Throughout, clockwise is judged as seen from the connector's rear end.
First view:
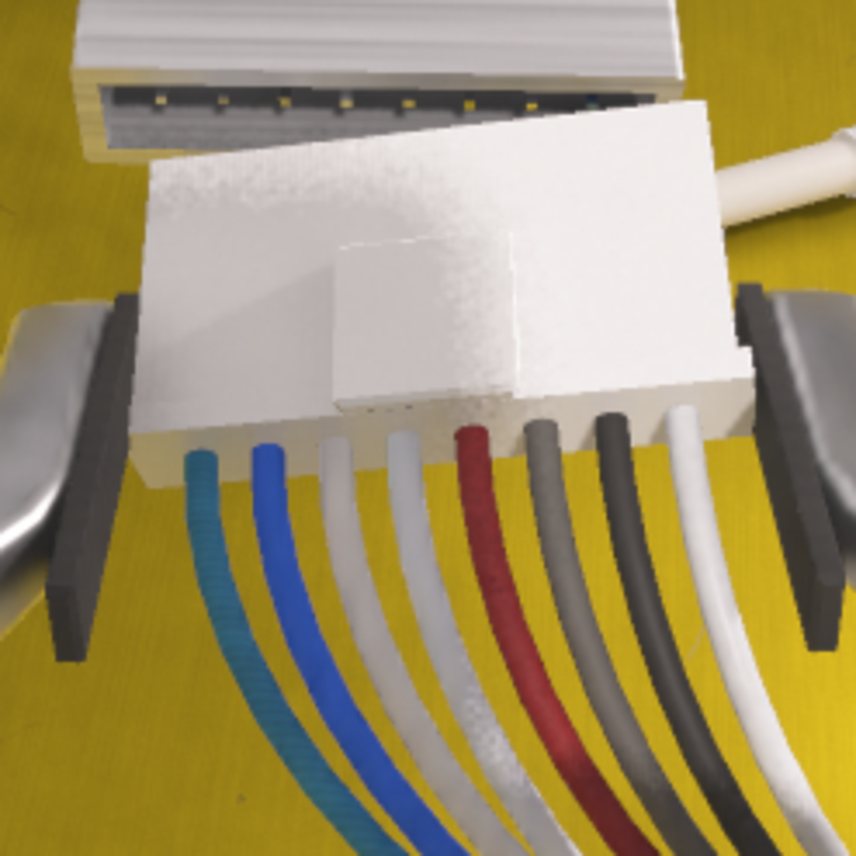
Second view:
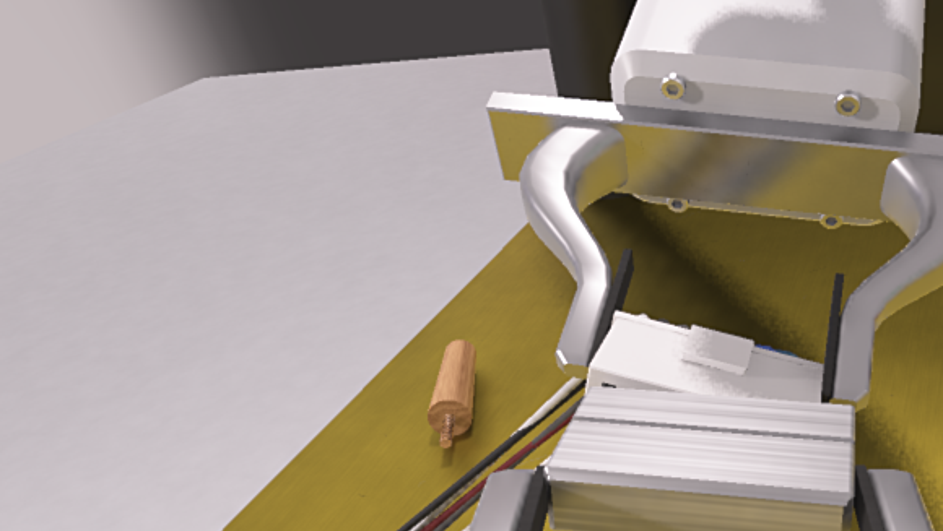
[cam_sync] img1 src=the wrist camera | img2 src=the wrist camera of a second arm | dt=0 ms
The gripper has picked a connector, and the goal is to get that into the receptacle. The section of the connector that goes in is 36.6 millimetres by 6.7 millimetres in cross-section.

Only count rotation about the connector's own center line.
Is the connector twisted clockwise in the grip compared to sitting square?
No
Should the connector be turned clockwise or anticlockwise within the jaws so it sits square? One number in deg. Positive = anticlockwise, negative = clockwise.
-8.3
